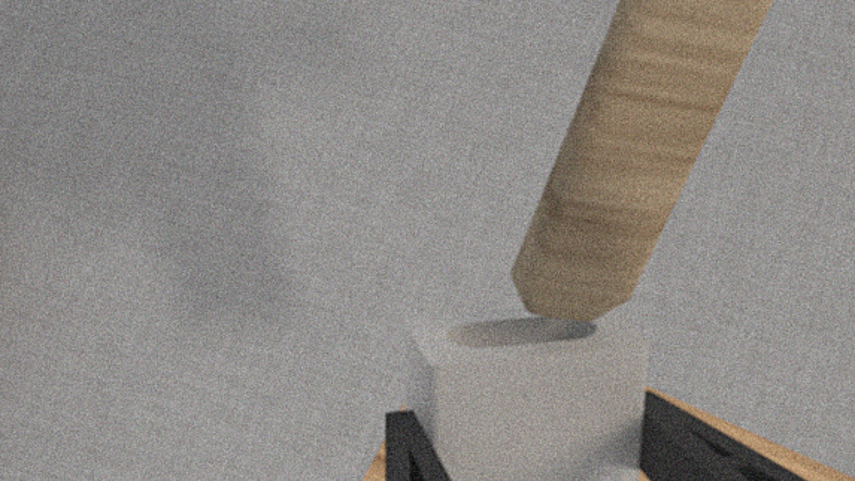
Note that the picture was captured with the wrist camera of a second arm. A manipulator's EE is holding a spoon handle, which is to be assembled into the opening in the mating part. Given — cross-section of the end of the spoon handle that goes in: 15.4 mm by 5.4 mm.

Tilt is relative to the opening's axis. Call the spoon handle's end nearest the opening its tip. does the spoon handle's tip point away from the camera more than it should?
yes

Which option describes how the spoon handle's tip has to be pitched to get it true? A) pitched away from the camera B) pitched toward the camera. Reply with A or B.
B

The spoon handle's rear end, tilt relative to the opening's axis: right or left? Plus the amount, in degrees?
Right, 18°

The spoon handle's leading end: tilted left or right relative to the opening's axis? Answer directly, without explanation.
Left

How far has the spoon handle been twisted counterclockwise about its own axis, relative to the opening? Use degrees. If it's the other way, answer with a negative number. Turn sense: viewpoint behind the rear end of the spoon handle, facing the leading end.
0

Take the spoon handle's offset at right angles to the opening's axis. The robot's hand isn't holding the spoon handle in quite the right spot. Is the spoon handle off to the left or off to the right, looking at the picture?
It's off to the right.
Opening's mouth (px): [521, 331]
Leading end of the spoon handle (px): [559, 311]
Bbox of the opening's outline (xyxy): [446, 315, 597, 347]
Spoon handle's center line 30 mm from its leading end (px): [657, 88]
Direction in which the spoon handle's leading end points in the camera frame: [-0.20, 0.74, 0.64]
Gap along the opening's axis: 2 mm
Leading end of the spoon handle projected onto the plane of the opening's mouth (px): [558, 330]
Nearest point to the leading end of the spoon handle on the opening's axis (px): [521, 312]
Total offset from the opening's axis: 4 mm
